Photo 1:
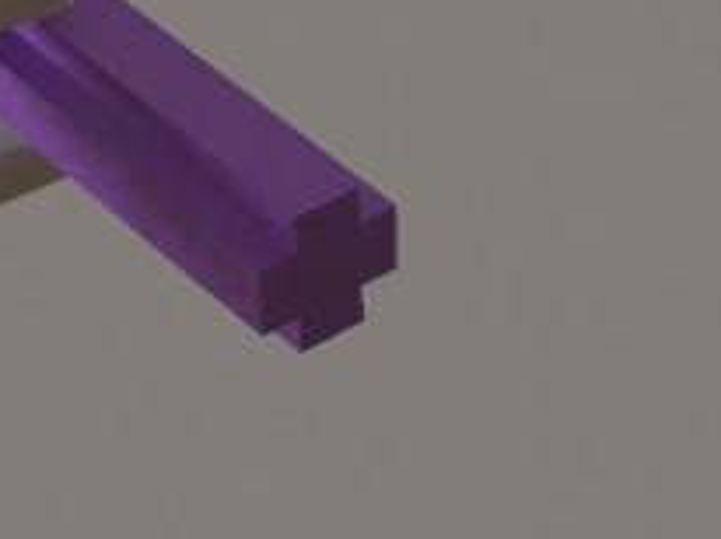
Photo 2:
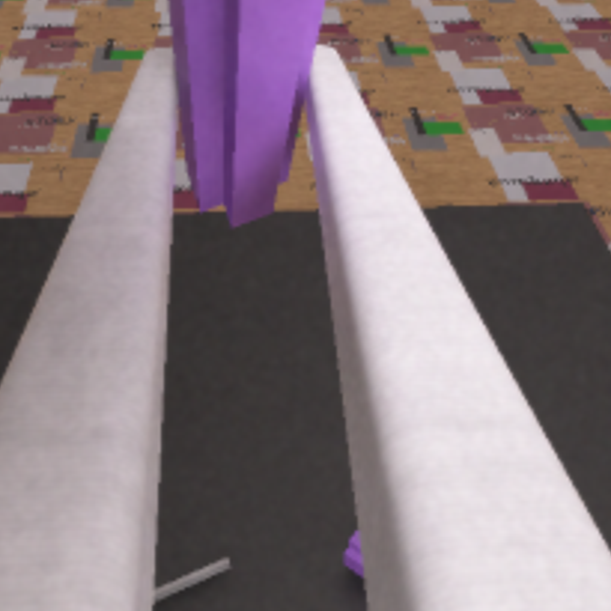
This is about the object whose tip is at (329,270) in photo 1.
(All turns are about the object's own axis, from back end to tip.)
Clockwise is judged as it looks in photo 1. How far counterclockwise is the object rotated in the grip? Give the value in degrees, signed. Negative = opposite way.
-19
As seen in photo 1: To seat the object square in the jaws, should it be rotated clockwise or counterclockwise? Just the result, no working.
counterclockwise
